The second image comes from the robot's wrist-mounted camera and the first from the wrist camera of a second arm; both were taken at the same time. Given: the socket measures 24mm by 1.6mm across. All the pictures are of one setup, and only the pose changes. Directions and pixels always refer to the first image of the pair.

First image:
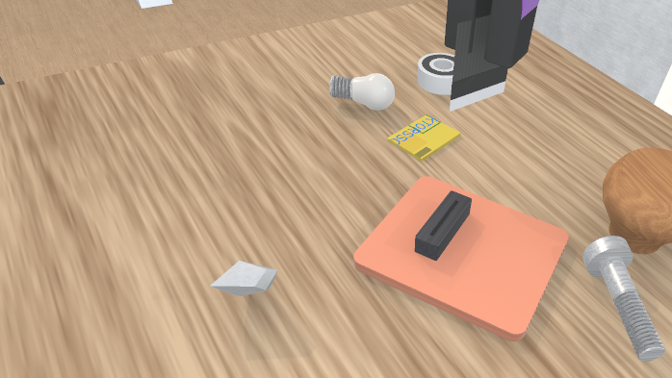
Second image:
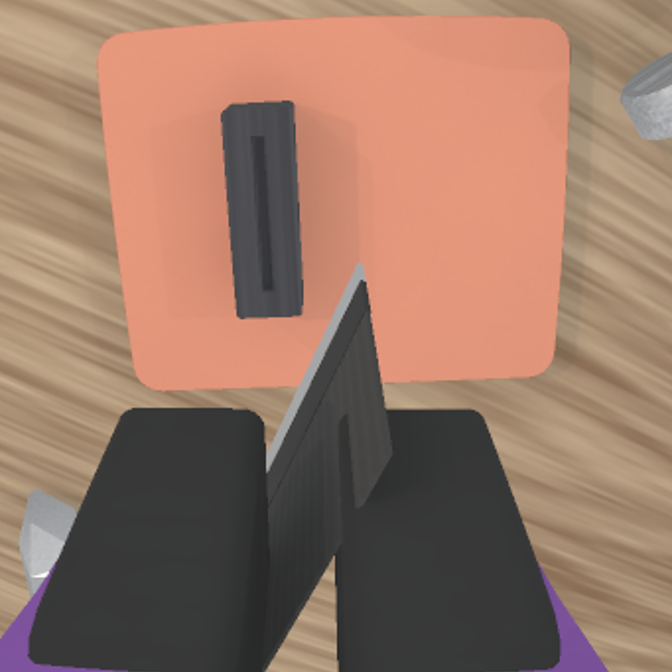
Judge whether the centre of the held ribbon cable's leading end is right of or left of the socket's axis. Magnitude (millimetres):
right, 6.5 mm
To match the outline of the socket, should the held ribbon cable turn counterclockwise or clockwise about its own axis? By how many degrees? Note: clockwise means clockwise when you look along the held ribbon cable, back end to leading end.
counterclockwise, 26°
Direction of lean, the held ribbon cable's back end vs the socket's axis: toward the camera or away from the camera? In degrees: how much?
toward, 1°
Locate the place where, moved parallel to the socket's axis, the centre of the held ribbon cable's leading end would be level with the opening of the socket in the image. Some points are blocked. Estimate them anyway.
x=459, y=223
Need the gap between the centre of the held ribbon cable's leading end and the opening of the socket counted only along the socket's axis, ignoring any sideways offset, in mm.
56.5 mm

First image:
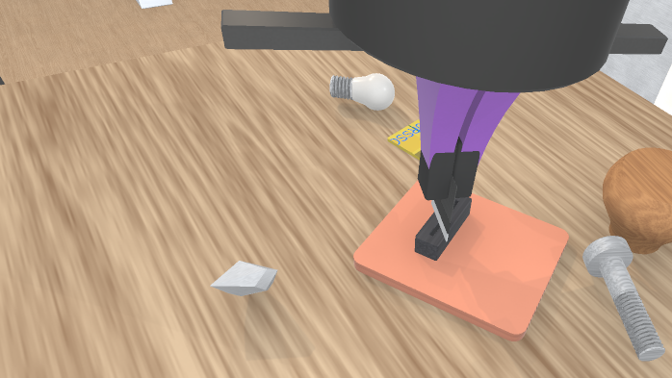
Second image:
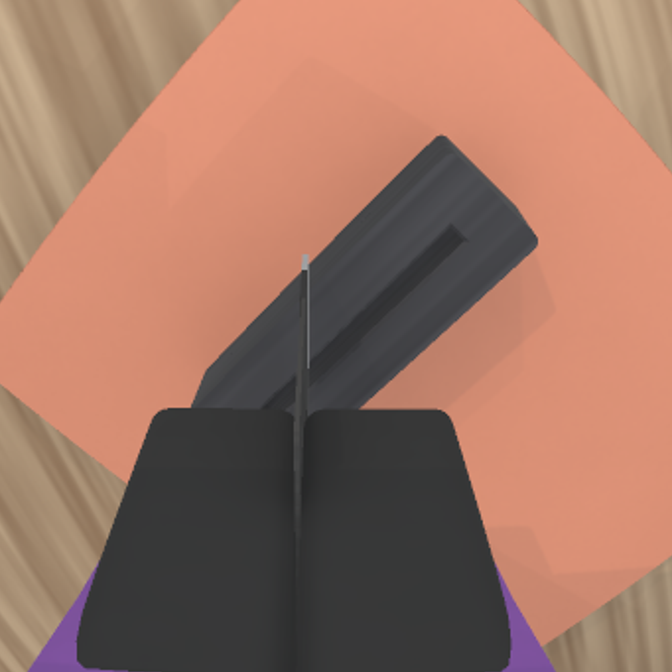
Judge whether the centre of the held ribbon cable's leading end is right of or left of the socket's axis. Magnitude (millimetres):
left, 2.2 mm
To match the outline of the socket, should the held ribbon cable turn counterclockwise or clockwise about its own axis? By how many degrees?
clockwise, 42°
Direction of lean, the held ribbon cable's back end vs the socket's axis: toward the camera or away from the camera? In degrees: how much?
away, 2°
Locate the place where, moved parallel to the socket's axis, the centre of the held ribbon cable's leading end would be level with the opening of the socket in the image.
x=438, y=224
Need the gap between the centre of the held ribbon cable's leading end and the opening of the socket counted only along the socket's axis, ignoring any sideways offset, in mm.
1.8 mm
